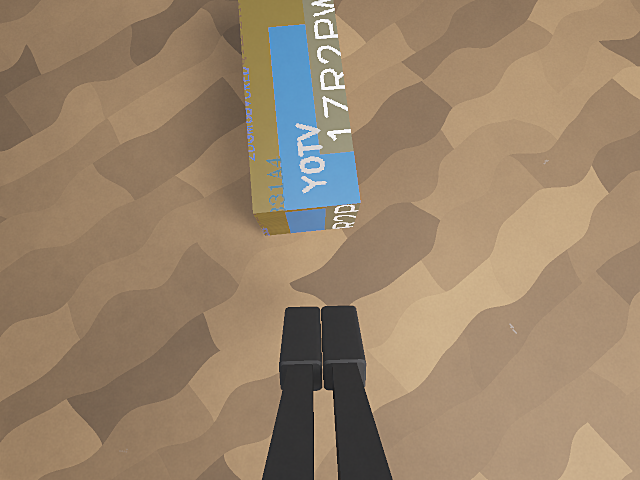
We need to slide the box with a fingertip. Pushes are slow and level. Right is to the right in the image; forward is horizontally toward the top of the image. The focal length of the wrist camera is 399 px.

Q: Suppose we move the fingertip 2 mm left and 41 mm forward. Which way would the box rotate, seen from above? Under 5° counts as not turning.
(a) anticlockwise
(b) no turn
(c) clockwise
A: b

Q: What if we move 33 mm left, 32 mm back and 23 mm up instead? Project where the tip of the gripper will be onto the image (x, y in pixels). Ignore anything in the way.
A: (162, 471)

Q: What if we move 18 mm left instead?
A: (256, 318)
